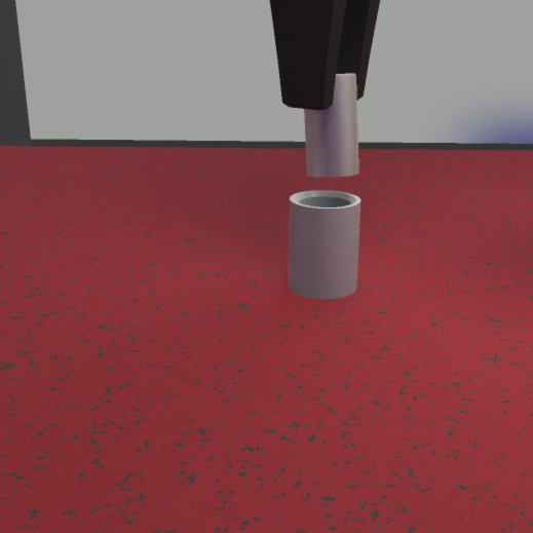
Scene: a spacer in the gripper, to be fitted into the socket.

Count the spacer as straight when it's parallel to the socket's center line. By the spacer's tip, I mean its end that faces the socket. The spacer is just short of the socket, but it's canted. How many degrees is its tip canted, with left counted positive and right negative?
-4°
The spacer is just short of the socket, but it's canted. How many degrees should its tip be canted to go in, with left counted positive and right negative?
+4°
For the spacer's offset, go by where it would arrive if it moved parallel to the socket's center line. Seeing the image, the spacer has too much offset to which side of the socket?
The right
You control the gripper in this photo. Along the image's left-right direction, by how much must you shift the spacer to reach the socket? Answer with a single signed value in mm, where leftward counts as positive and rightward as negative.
+2.3 mm
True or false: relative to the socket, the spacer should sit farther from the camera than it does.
False
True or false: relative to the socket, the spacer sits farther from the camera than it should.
True
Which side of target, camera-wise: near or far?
Far.
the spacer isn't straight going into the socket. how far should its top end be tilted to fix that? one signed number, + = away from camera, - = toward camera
-7°
